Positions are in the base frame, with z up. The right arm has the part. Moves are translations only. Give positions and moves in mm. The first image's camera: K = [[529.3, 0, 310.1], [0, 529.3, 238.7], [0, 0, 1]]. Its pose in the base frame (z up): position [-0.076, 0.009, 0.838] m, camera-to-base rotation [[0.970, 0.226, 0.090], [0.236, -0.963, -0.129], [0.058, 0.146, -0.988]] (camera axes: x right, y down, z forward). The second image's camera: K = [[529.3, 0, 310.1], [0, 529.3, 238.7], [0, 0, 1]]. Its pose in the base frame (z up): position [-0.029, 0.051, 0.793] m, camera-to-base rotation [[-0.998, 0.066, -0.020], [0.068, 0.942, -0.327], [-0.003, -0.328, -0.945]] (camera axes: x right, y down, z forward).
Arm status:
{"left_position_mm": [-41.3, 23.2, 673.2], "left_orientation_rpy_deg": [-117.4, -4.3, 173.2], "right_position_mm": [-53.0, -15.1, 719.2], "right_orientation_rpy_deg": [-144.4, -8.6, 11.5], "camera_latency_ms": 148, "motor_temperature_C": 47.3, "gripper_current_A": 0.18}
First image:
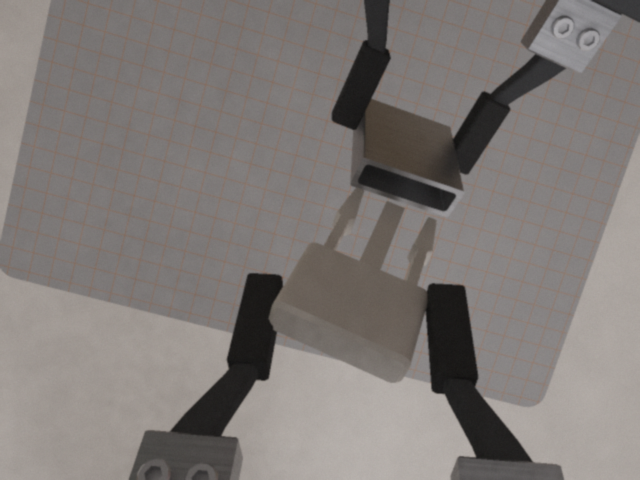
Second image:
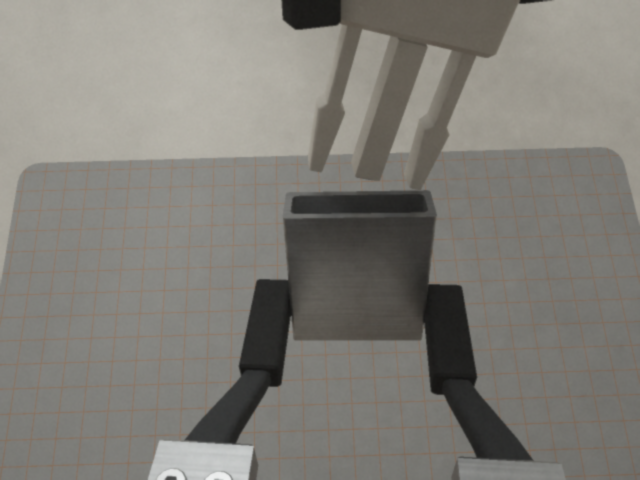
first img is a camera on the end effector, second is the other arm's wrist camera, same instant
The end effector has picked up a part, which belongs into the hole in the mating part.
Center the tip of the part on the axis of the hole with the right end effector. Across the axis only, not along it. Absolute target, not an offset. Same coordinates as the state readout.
[-51.0, -9.8, 722.8]
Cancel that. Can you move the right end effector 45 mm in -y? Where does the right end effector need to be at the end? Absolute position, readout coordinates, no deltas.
[-53.0, -60.1, 719.2]
